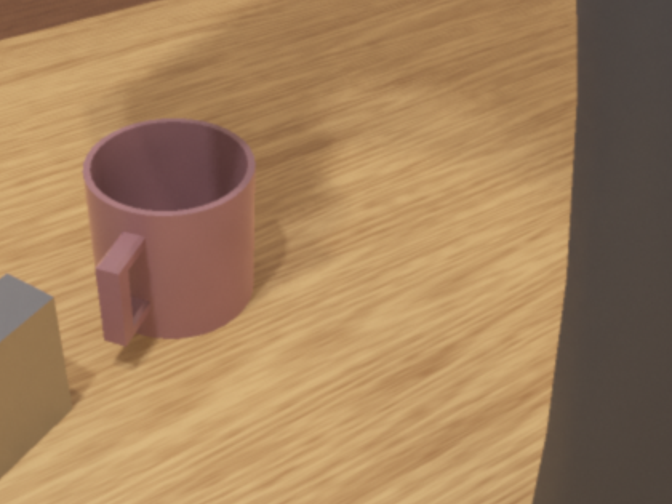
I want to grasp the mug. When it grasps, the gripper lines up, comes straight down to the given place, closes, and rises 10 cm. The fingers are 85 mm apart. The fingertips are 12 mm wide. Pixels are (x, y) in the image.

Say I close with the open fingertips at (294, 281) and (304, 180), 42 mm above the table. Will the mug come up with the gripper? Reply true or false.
false
